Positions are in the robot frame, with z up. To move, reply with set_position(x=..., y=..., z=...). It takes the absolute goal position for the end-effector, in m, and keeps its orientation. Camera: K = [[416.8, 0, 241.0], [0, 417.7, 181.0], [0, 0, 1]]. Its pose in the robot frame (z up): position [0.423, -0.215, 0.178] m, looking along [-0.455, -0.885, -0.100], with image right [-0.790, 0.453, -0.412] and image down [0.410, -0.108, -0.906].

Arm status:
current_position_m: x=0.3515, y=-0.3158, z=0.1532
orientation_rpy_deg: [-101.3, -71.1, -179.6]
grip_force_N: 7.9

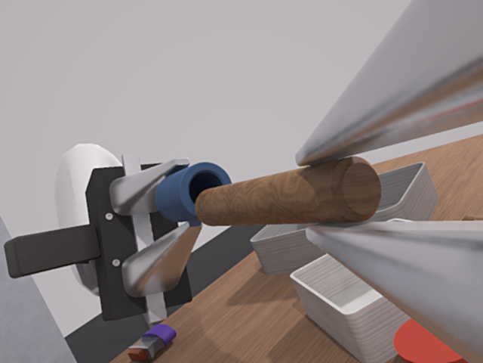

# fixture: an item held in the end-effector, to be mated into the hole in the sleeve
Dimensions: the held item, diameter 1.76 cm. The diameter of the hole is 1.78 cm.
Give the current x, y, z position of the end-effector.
x=0.3515, y=-0.3158, z=0.1532

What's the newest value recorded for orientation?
[-101.3, -71.1, -179.6]

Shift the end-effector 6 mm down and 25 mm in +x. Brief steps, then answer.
Now at x=0.3515, y=-0.3158, z=0.1532
Move by x=0.0250, y=0.0000, z=-0.0060
x: 0.3515 + 0.0250 = 0.3765
y: -0.3158 + 0.0000 = -0.3158
z: 0.1532 - 0.0060 = 0.1472
Answer: set_position(x=0.3765, y=-0.3158, z=0.1472)

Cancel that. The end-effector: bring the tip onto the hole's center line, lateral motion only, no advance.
set_position(x=0.3492, y=-0.3159, z=0.1612)
